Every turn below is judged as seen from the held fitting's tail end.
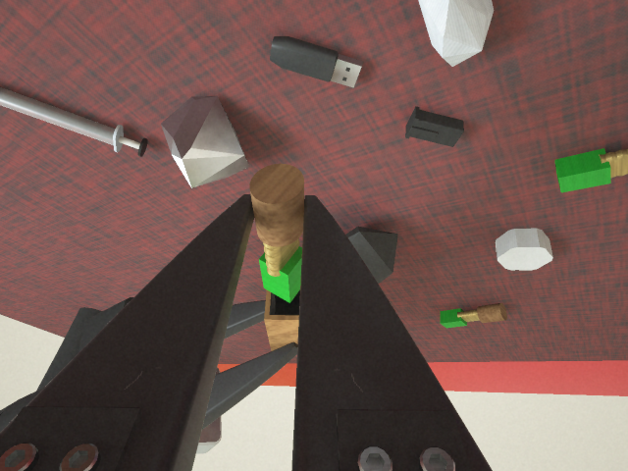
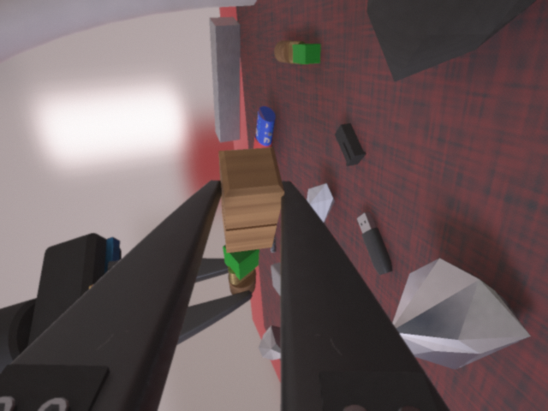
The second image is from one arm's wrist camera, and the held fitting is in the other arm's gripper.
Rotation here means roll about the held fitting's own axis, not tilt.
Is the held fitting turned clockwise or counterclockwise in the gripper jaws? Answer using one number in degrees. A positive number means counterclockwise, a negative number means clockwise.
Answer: -31
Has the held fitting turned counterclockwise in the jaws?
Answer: no
